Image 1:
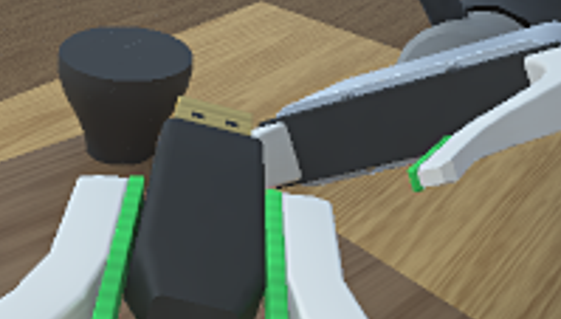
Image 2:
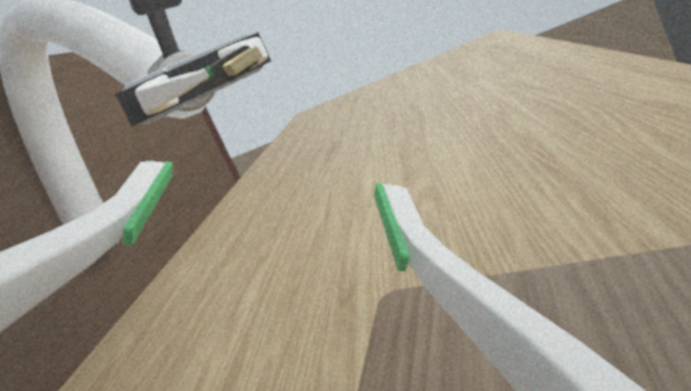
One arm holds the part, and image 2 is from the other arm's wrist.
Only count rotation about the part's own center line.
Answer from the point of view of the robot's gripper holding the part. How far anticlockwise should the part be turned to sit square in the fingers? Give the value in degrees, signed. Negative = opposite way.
9
